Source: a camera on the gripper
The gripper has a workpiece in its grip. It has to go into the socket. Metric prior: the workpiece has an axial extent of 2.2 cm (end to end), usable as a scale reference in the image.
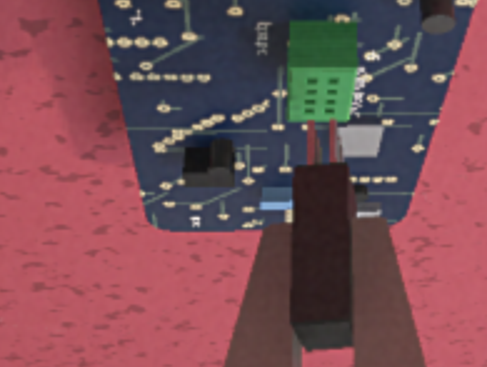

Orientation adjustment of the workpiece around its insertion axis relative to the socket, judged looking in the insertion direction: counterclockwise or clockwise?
clockwise
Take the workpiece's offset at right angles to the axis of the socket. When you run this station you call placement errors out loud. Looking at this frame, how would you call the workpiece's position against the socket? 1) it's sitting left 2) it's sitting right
2
